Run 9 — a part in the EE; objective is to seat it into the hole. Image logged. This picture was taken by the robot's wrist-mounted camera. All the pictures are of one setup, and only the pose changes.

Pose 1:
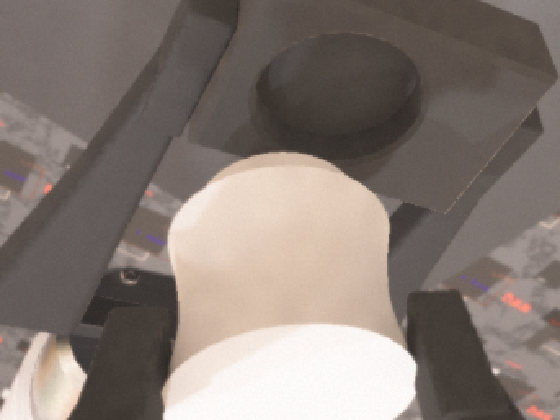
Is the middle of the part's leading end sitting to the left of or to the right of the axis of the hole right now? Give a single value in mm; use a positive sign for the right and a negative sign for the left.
-12.1
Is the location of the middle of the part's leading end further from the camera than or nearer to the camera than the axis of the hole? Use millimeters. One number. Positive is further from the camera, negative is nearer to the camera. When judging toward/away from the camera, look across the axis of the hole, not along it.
14.9

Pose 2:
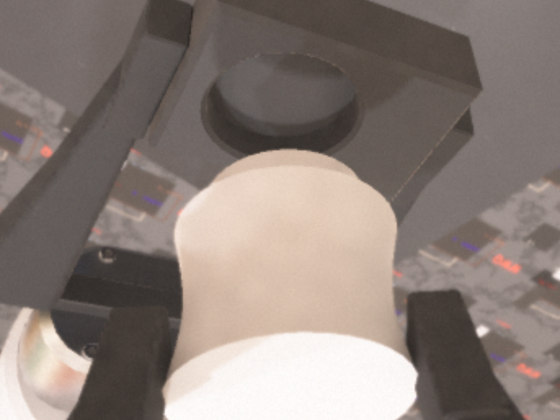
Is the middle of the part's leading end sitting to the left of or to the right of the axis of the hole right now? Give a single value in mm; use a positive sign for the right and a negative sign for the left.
0.0
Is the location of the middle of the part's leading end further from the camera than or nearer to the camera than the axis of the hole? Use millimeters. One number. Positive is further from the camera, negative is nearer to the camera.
0.0

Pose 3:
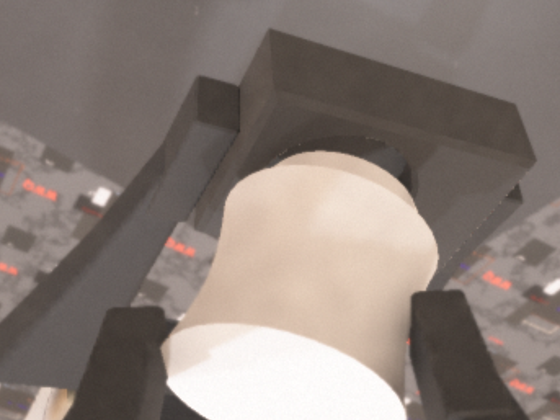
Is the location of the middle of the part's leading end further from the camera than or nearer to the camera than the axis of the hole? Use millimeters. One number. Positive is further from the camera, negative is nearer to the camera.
-6.6

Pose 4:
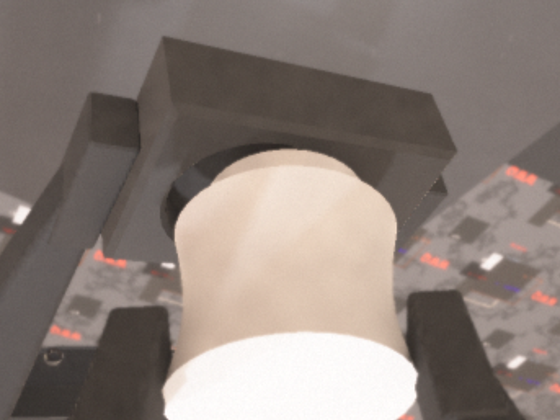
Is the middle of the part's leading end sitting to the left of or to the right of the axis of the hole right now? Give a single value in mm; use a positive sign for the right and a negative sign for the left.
6.3
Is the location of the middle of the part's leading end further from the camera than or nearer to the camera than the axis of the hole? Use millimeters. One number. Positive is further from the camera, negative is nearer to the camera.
-2.0

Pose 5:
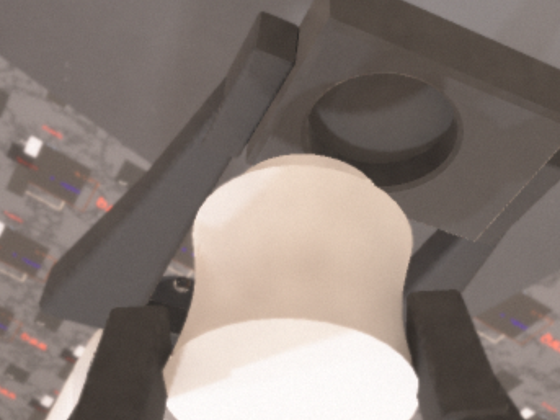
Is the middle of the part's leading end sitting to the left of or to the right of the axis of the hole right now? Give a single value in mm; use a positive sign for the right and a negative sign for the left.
-14.3
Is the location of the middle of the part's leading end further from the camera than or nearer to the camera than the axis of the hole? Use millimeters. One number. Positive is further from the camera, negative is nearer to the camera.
1.0

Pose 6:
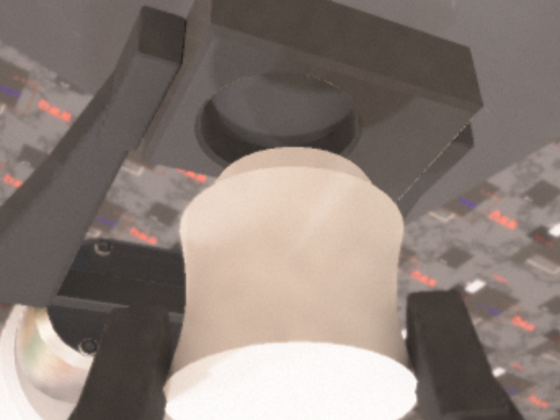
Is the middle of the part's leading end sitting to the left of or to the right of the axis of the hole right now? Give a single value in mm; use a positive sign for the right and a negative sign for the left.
2.1
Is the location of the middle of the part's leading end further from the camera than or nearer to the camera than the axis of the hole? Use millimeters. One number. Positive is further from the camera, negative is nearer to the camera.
-2.3
